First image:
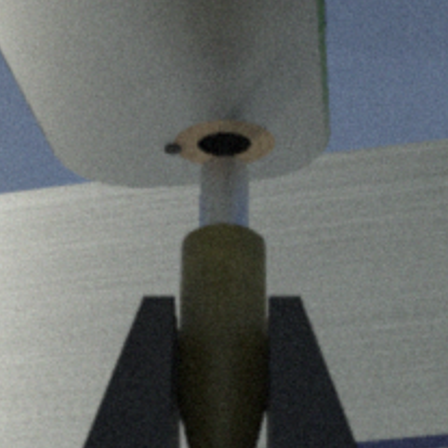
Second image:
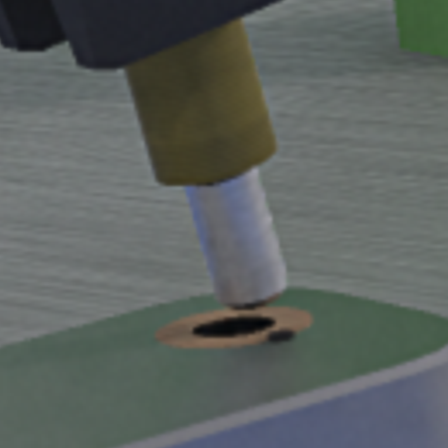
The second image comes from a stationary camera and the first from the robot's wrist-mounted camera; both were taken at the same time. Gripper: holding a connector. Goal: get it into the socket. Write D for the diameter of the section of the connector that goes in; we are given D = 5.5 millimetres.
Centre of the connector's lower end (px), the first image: (224, 164)
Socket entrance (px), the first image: (224, 144)
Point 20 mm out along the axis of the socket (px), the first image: (228, 311)
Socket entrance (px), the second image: (233, 327)
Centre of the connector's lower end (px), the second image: (255, 299)
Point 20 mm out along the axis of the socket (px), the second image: (200, 59)
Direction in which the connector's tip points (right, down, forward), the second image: [0.28, 0.94, 0.21]
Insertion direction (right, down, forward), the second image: [0.13, 0.98, 0.12]
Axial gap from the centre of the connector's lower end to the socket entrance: 1.6 mm
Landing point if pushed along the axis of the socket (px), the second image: (258, 321)
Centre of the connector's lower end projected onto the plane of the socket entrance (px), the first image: (224, 151)

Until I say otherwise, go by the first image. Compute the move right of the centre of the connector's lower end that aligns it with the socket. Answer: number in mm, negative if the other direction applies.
0.0

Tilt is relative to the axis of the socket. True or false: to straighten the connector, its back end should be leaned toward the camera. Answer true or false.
false

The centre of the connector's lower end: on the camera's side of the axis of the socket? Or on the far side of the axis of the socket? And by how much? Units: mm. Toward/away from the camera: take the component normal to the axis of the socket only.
2.0 mm to the far side

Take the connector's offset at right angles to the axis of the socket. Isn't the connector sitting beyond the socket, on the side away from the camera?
Yes

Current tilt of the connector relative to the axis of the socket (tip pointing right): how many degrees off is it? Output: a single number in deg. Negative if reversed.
1
